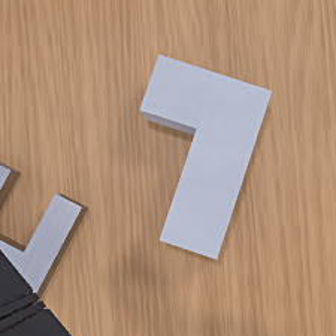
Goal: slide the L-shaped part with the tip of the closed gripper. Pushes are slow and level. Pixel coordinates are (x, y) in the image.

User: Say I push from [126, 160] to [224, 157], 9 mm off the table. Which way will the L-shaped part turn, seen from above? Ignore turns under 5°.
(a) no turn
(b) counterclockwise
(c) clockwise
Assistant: b
